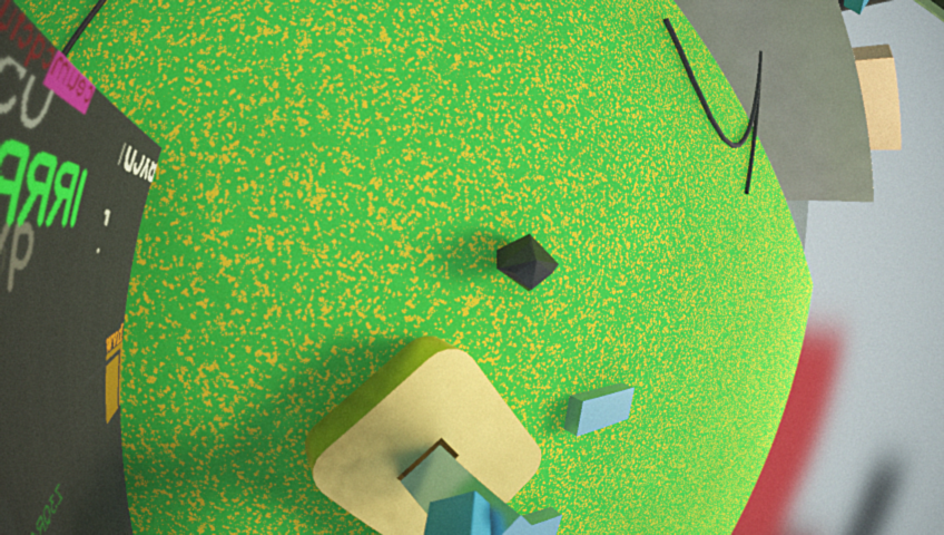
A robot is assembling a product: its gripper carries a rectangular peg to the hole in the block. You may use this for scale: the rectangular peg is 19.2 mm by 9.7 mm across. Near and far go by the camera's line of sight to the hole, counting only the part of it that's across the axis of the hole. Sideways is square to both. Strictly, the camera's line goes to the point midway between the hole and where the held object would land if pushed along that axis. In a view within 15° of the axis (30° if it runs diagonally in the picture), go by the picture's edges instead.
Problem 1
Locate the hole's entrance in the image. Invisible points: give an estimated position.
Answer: [428, 466]
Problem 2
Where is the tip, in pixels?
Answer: [427, 470]
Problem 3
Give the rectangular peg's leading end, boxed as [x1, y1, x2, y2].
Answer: [400, 444, 453, 493]
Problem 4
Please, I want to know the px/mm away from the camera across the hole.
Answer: 2.1
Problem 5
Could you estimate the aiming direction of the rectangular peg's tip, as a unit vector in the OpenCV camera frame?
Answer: [-0.57, -0.13, 0.81]
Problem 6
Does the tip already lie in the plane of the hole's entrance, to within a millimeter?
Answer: yes
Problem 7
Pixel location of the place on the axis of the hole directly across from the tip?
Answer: [429, 468]
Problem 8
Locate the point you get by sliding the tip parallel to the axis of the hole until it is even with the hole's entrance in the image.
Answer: [426, 468]
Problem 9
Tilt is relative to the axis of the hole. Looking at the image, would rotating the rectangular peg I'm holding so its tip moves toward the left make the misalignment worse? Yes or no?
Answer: Yes
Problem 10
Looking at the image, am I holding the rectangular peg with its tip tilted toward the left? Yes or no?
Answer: Yes
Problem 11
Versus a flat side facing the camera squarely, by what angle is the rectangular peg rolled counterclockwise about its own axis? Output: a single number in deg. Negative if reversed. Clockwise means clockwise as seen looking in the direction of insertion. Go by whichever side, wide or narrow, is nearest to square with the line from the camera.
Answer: +3
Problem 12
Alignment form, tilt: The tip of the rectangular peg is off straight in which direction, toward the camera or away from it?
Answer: The tip is off straight by 4° toward the camera.
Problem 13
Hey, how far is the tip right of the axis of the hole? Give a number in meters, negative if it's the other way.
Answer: -0.001
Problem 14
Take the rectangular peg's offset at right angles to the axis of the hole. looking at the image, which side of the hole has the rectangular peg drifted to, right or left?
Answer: left
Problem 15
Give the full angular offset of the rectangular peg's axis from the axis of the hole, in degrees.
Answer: 5 deg
